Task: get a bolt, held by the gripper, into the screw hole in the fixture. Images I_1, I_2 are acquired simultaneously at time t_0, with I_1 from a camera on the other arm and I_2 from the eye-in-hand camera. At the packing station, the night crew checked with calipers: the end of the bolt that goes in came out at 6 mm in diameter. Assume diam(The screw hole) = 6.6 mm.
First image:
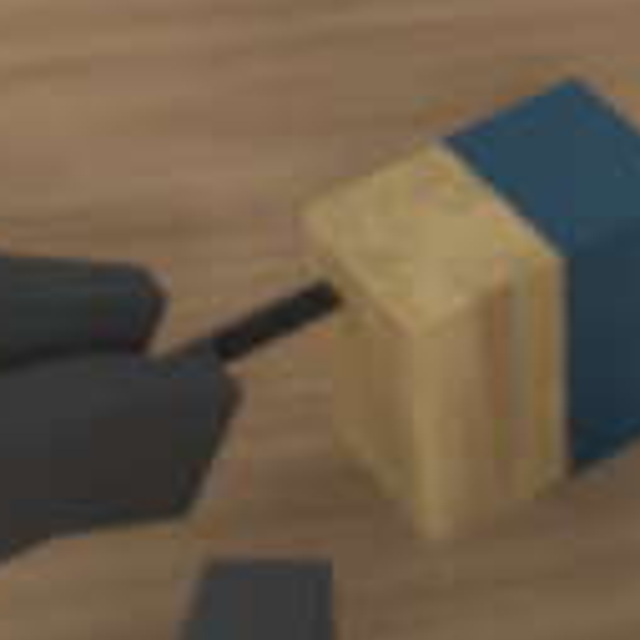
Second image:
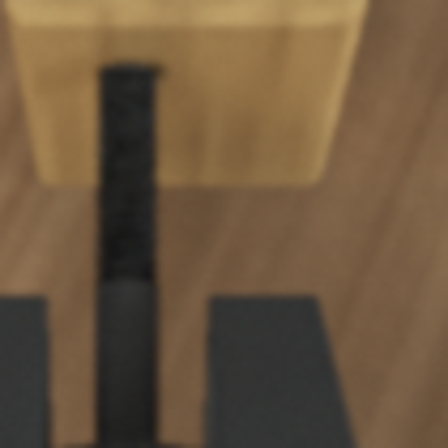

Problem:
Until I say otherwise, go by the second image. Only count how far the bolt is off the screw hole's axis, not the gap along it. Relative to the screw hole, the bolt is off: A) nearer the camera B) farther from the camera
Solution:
A

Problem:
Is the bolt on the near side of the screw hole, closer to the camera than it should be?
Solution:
Yes

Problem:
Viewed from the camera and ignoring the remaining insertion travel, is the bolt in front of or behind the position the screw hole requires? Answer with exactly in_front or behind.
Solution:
in_front
